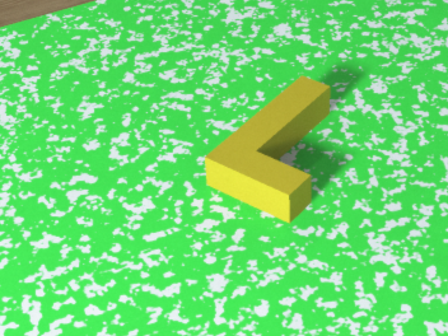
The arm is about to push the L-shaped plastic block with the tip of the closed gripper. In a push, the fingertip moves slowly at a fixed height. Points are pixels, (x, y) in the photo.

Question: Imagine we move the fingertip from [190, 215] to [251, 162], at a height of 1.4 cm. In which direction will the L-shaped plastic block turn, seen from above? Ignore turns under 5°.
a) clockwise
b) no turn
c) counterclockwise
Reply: b
